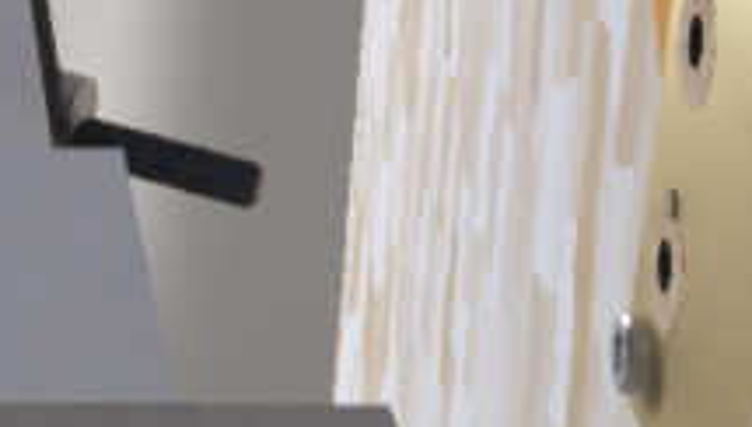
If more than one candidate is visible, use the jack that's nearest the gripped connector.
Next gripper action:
Tilt the gripped connector's rear end 9° toward the bottom of the picture and 12° toward the viewer, pivoting on its tip. Move the gripped connector 2.3 mm toward the bottom of the picture and 2.6 mm toward the viewer. Then push it straight in.
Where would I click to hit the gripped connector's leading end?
[259, 187]
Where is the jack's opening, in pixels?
[665, 266]
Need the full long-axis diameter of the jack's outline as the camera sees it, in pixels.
56 px
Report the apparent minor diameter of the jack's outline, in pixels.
14 px
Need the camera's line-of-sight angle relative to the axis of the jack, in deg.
76°
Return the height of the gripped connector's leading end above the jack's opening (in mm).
27.8 mm
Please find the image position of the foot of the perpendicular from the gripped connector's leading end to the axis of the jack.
[259, 220]
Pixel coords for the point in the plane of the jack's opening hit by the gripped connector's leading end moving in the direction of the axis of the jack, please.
[656, 231]
